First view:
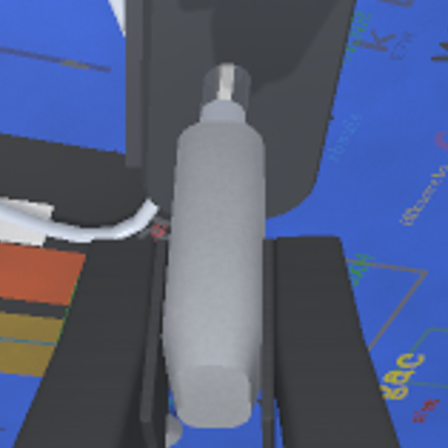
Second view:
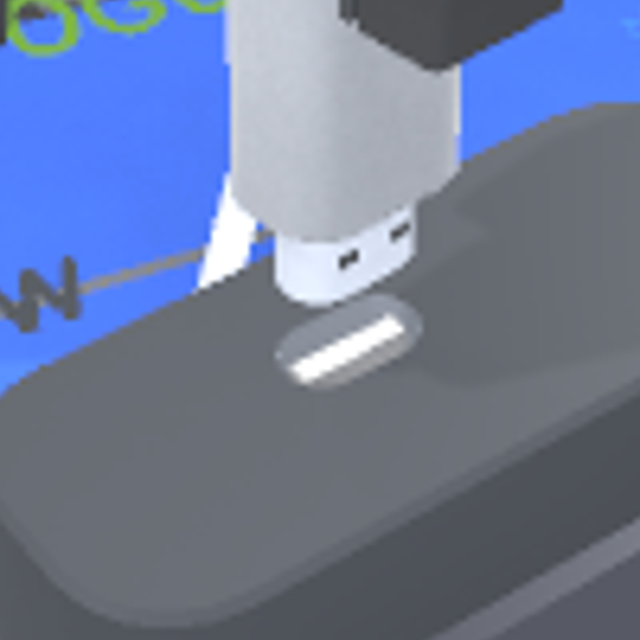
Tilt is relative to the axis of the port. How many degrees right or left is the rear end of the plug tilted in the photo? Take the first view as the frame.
5° left.

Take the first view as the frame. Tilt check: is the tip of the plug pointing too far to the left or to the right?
right

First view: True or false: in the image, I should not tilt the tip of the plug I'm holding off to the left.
False

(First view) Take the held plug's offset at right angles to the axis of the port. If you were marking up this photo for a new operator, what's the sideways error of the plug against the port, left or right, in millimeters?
Left, 0.7 mm

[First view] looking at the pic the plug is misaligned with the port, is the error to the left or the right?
to the left

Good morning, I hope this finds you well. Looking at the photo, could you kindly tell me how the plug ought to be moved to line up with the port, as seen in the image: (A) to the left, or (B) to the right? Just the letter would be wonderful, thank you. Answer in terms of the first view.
B

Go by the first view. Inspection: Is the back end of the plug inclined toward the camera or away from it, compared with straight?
The back end is inclined 5° toward the camera.

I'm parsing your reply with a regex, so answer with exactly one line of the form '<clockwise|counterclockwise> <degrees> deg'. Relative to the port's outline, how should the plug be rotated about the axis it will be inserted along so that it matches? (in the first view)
clockwise 7 deg

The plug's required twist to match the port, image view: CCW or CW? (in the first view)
CW

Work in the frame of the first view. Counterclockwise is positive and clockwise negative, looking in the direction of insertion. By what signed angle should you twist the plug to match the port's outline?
-7°
